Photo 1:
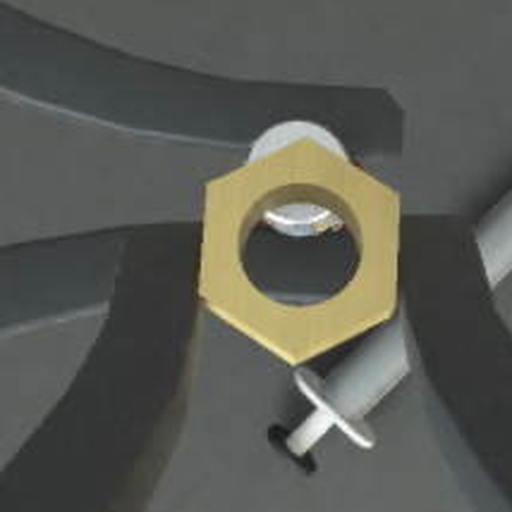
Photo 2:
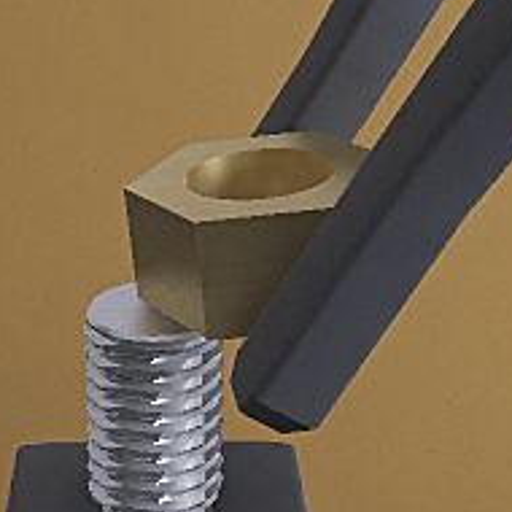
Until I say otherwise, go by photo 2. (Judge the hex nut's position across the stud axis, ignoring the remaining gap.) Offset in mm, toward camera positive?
-1 mm

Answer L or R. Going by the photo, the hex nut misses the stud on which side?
R

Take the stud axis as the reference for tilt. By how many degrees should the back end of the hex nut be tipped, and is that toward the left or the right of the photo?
6°, toward the right.
